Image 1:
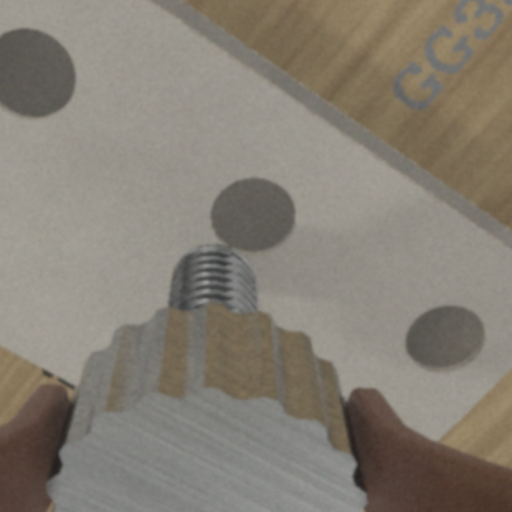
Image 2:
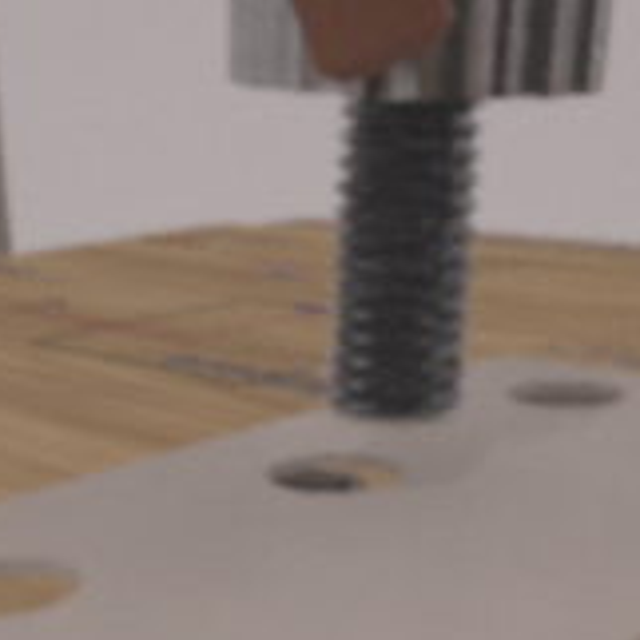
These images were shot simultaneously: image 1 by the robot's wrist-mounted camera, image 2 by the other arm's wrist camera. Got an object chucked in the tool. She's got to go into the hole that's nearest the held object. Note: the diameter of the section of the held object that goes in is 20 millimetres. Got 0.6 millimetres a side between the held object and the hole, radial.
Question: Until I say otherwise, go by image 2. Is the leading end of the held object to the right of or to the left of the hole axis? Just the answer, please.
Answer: Right
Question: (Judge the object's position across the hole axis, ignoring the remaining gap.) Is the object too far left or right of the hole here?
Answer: right
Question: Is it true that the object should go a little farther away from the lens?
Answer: Yes
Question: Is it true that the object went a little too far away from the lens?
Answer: No
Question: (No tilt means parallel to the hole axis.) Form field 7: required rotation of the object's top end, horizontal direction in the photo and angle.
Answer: Left, 3°
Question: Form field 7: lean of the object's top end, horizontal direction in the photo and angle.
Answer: Right, 3°
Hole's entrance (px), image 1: (253, 217)
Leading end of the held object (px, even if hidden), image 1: (214, 278)
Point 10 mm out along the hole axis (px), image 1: (255, 235)
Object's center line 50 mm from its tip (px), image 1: (208, 447)
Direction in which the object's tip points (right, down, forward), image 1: [0.01, -0.41, 0.91]
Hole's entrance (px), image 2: (334, 472)
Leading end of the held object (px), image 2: (393, 408)
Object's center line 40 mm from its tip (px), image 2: (411, 109)
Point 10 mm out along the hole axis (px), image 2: (333, 407)
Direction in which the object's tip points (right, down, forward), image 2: [-0.02, 0.91, 0.41]
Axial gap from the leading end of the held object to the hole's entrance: 12.3 mm
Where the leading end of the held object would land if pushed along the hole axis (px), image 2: (393, 492)
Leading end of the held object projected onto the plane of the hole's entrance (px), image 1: (214, 253)
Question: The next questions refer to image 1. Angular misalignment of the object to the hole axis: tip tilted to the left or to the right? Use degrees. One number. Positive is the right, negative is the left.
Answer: 1
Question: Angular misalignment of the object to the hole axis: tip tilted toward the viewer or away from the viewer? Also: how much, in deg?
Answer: Toward, 4°
